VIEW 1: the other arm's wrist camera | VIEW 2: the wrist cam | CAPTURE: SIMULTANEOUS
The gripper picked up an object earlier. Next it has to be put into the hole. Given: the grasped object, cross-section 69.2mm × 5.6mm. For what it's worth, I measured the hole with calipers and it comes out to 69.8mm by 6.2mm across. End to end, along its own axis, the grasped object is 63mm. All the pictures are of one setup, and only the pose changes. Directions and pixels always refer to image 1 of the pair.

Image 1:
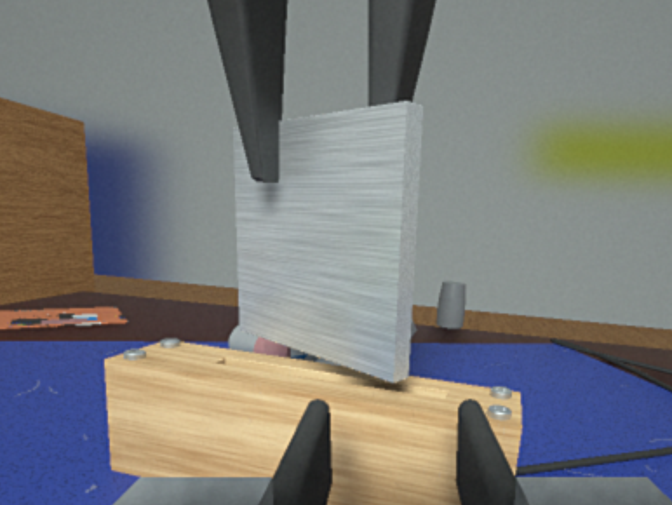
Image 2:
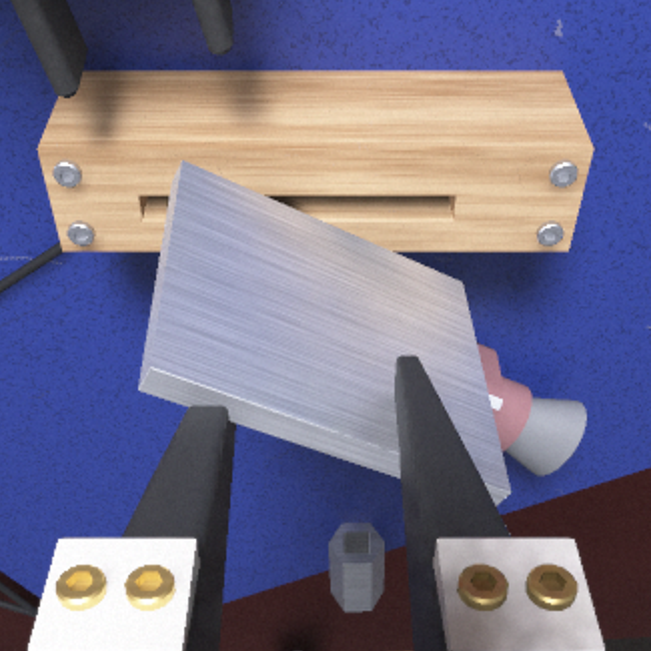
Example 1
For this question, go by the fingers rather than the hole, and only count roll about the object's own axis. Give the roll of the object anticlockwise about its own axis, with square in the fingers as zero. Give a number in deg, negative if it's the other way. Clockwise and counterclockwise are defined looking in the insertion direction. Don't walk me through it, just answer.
-28
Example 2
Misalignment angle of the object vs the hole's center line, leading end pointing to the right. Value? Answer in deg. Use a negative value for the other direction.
2
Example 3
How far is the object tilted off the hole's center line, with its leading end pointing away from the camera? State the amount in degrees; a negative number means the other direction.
1
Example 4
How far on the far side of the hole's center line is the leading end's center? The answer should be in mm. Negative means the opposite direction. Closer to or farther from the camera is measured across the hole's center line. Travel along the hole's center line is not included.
4.5
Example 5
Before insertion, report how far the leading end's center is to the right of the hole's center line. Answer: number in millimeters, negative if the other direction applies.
-4.7
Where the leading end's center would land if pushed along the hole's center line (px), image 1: [311, 371]
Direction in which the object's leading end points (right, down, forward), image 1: [-0.05, 0.97, 0.24]

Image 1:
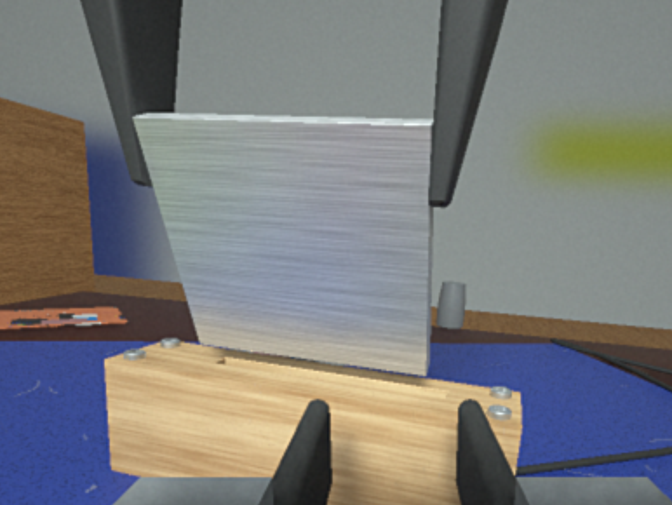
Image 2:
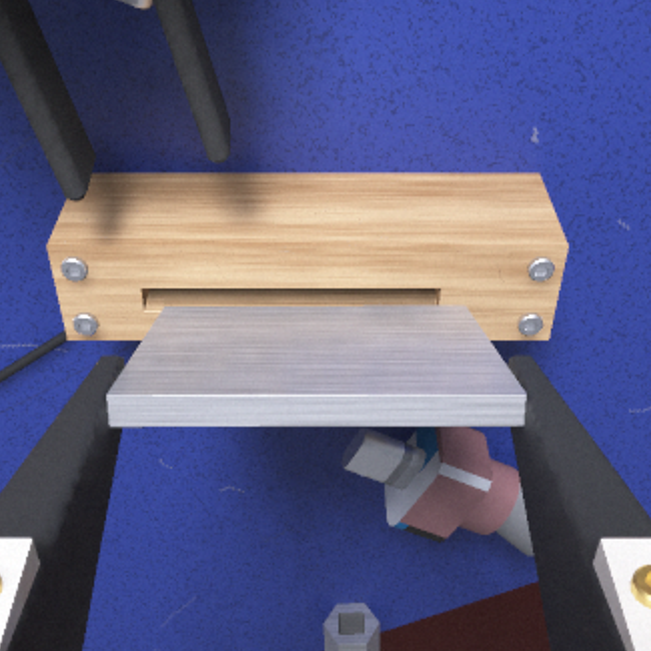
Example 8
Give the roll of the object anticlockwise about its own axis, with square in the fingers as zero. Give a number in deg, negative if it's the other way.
0
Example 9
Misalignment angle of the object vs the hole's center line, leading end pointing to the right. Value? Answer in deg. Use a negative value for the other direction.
8
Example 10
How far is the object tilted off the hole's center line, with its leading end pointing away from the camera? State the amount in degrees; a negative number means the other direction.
20
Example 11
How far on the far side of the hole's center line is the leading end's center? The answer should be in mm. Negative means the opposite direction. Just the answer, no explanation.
2.9
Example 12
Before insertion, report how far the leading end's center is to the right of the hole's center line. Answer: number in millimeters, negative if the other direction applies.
-5.0
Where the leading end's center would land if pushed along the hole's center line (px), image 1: [309, 372]
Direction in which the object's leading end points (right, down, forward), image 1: [0.02, 0.83, 0.56]

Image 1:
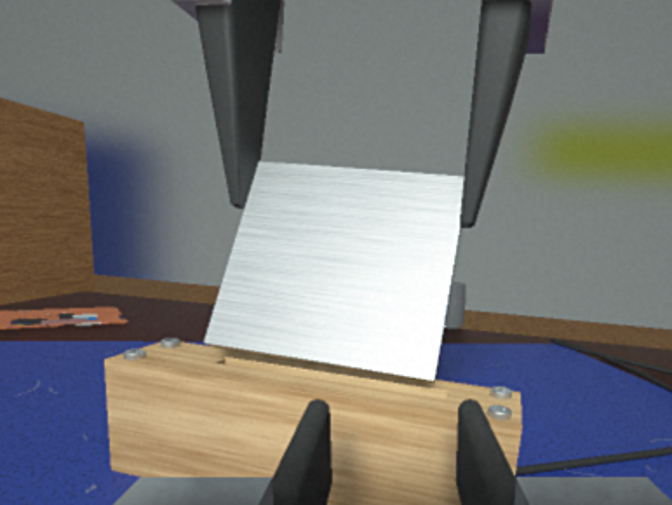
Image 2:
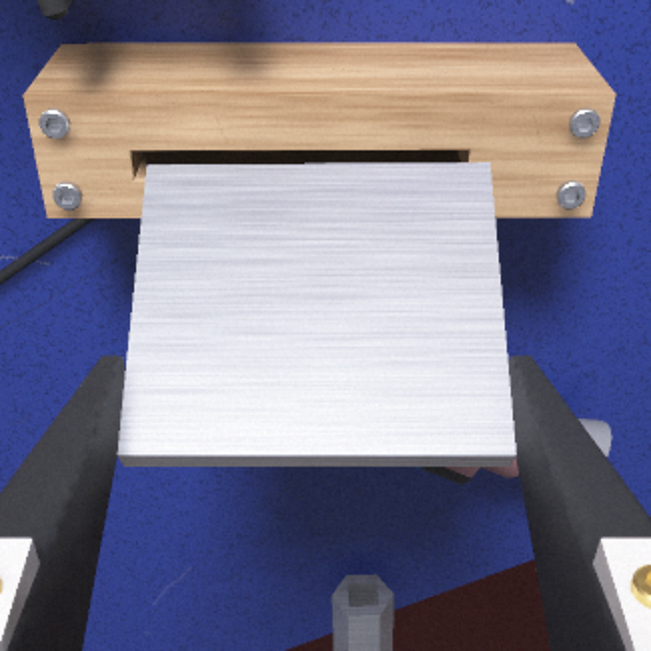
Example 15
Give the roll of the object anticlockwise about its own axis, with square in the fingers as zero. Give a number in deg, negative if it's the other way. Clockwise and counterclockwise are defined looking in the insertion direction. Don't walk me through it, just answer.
1
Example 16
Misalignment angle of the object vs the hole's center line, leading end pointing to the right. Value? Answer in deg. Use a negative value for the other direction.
-11
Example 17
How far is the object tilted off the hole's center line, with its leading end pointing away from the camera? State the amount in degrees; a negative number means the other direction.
-26
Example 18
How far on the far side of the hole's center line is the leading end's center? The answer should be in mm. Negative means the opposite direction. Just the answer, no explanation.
1.2
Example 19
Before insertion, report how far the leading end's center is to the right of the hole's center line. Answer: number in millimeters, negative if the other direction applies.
-3.5
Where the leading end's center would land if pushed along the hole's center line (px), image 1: [315, 374]
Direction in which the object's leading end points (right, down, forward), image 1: [-0.19, 0.95, -0.25]

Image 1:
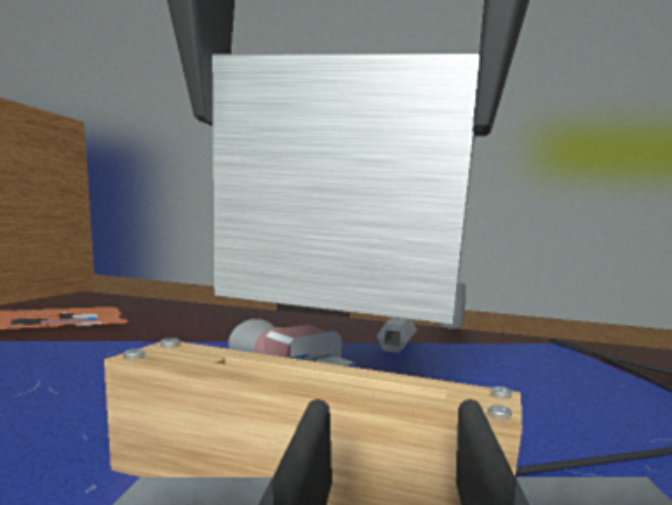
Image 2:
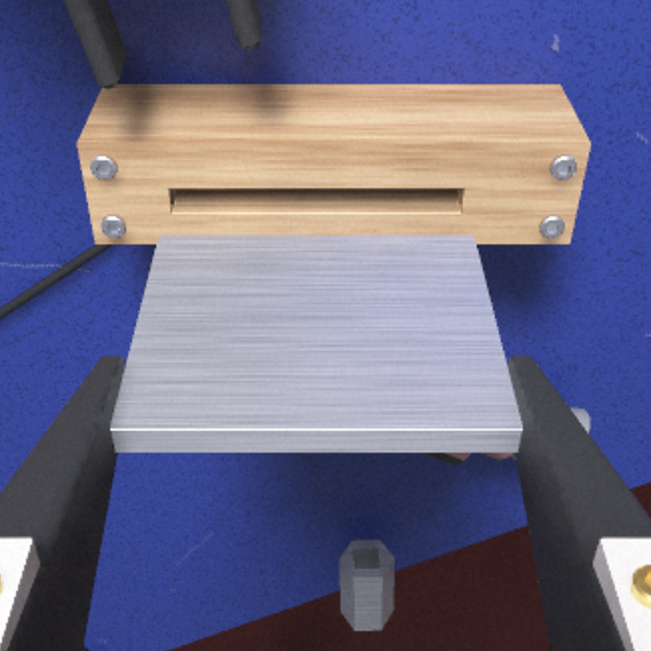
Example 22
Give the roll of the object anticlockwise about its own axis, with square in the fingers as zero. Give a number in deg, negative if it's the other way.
0
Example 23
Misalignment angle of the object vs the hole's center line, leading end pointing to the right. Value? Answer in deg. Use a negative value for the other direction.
0
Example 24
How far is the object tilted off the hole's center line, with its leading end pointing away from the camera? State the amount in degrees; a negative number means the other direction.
0
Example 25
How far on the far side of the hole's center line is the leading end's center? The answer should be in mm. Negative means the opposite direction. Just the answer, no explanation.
0.0
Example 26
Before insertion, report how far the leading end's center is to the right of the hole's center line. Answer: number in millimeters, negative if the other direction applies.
0.0
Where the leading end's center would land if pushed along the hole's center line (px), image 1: [327, 376]
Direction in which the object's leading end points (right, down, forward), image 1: [-0.08, 0.97, 0.22]

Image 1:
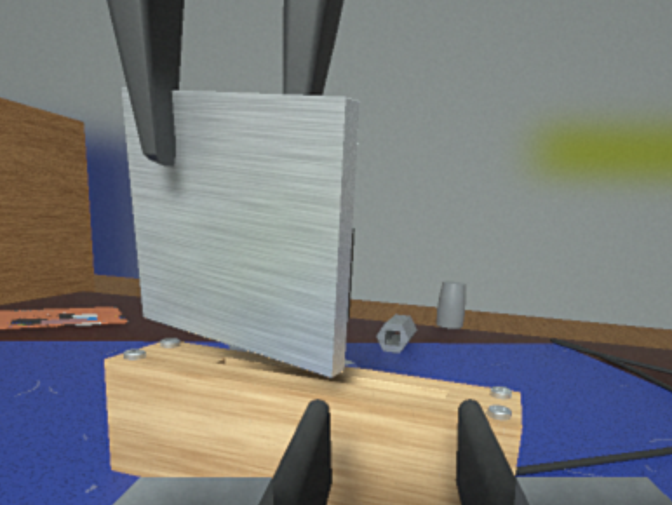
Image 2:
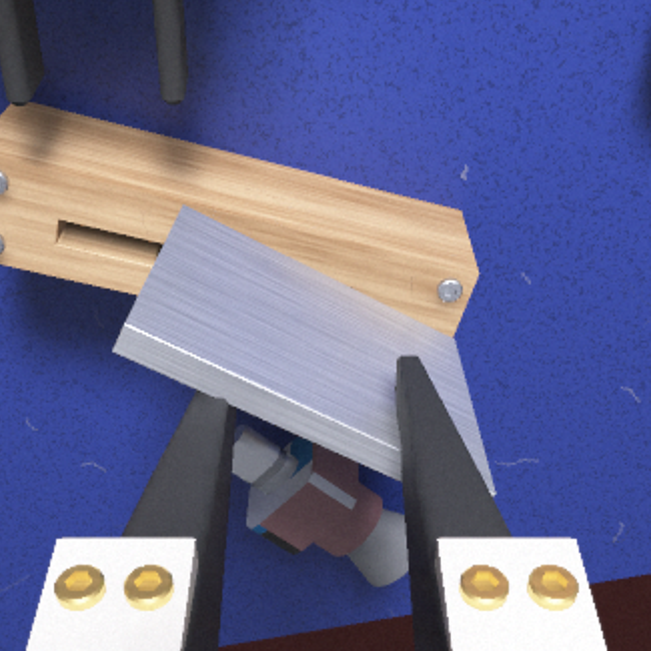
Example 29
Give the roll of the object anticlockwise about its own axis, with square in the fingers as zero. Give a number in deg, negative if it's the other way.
-27
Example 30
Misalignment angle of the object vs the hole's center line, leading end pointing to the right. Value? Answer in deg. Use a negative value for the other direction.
1
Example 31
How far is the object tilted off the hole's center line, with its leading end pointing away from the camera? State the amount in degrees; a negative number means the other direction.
7
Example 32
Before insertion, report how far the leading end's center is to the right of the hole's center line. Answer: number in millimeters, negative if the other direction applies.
-25.8
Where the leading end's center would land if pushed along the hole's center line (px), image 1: [235, 370]
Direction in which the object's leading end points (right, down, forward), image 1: [-0.09, 0.93, 0.35]
